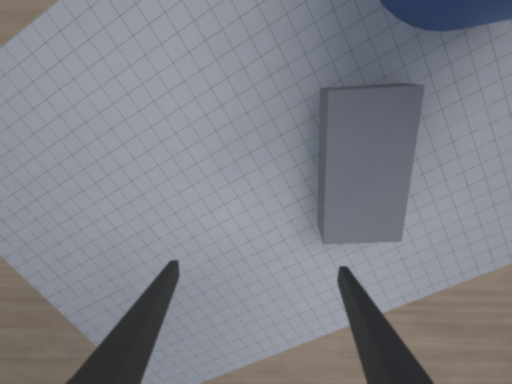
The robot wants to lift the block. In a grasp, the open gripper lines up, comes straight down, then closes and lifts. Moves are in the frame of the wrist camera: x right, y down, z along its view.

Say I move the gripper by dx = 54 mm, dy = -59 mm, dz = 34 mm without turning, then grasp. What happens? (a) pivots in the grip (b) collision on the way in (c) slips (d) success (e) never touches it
d
